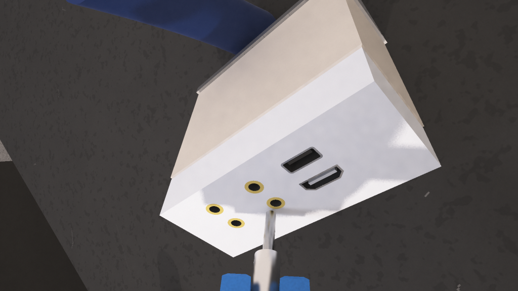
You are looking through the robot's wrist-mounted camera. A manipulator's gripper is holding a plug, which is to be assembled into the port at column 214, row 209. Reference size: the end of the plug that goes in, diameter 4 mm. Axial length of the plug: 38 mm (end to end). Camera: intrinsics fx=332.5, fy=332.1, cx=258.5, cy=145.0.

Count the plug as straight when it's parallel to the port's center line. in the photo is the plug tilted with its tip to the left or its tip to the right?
right
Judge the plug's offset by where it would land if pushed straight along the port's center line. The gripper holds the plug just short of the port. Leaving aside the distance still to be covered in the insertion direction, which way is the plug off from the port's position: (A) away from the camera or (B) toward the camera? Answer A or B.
B
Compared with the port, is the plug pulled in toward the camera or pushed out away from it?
Pulled in
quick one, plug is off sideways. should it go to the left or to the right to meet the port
to the left
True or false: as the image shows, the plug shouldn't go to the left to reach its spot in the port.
False
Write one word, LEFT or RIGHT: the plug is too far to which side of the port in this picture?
RIGHT
